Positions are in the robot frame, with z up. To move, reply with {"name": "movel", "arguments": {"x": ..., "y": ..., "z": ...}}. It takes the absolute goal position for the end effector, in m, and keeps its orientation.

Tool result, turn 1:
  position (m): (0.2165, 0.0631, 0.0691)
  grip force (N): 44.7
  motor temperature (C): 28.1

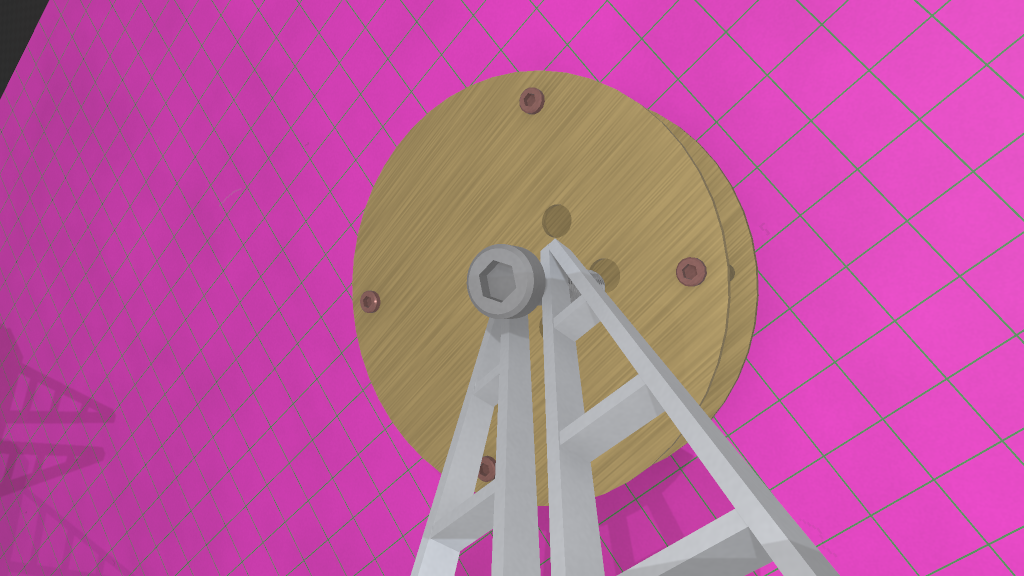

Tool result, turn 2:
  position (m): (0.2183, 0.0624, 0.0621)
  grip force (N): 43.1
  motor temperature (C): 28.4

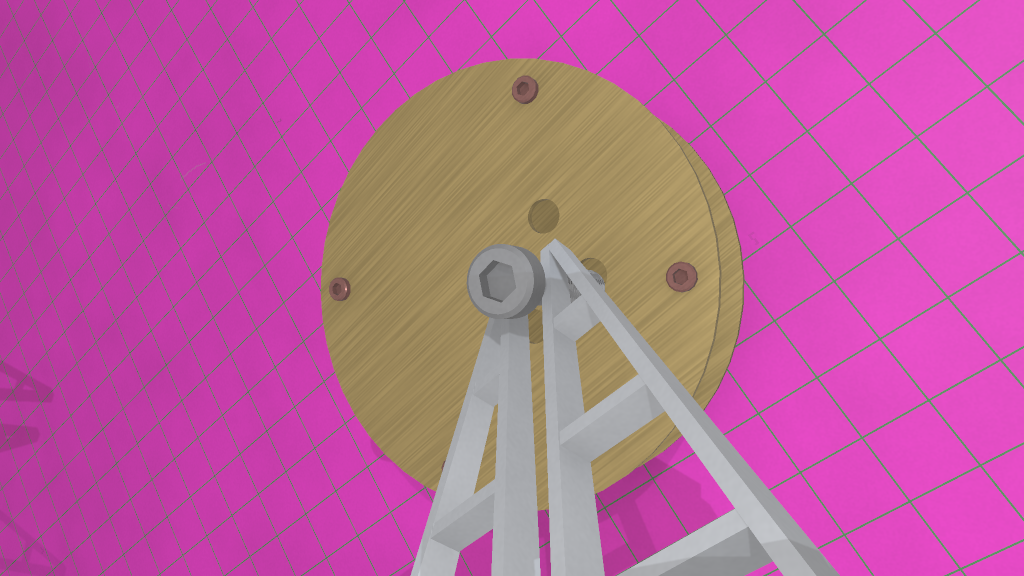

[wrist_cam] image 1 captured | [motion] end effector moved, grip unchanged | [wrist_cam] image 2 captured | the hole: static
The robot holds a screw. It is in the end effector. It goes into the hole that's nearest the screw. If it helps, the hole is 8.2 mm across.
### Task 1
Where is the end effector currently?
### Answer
(0.2183, 0.0624, 0.0621)

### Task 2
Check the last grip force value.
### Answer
43.1 N
